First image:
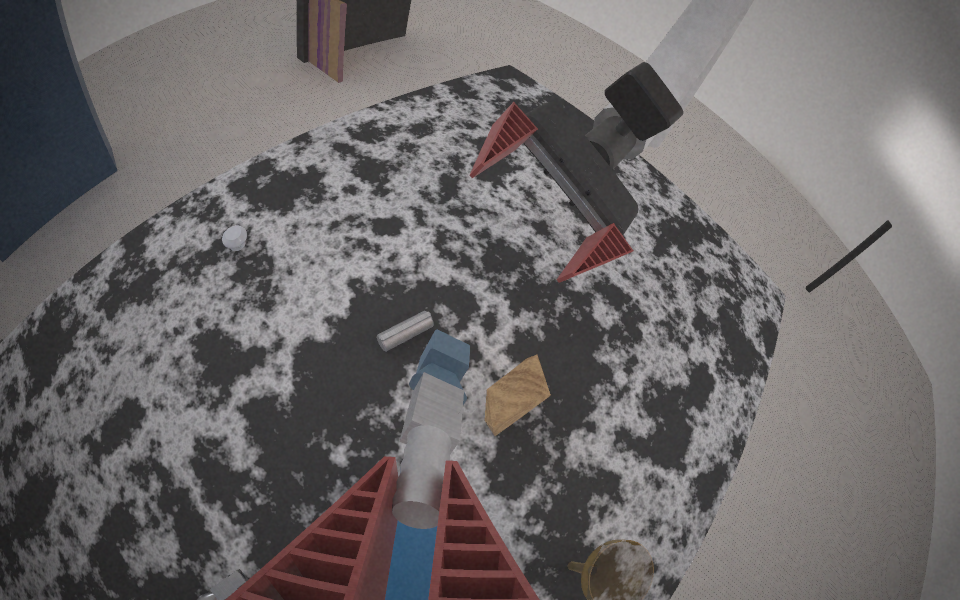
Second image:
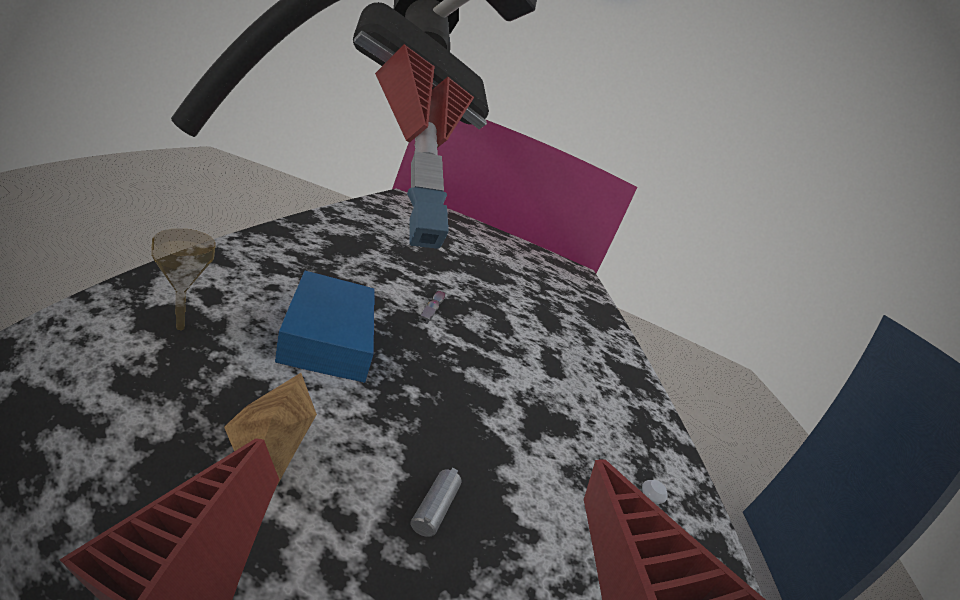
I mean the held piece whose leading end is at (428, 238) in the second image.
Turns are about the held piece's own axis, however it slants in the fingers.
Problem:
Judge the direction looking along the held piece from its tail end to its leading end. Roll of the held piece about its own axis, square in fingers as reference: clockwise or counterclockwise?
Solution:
clockwise
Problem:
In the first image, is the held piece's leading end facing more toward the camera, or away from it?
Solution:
away
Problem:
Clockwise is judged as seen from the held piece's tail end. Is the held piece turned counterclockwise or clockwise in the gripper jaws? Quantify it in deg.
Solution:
26.9 degrees clockwise
